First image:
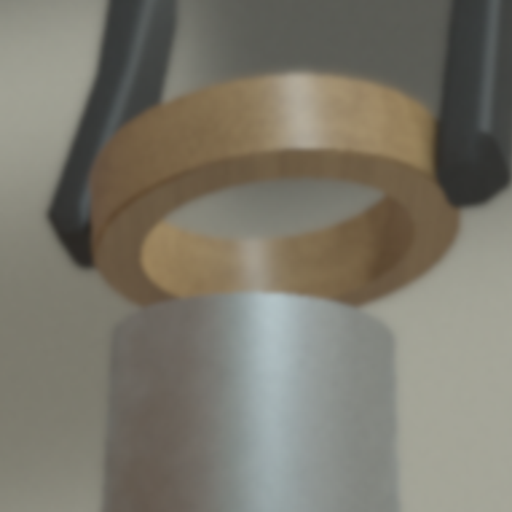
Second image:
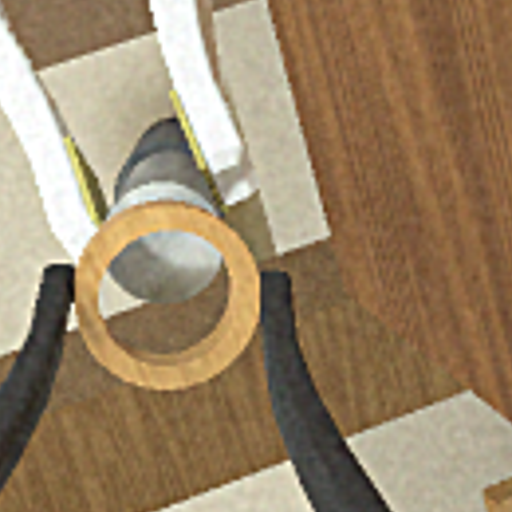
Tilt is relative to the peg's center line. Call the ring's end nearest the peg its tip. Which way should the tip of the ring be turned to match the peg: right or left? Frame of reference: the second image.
Right
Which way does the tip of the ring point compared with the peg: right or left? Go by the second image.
Left
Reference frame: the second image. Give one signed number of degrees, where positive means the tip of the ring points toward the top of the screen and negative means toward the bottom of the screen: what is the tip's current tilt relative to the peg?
3
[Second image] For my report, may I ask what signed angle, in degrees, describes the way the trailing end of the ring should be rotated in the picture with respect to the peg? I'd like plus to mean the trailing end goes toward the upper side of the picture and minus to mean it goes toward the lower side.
+3°
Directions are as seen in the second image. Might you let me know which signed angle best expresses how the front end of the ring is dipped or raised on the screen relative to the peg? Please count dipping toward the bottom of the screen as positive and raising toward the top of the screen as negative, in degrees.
-3°
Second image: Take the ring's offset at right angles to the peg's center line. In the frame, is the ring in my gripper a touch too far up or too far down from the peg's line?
down
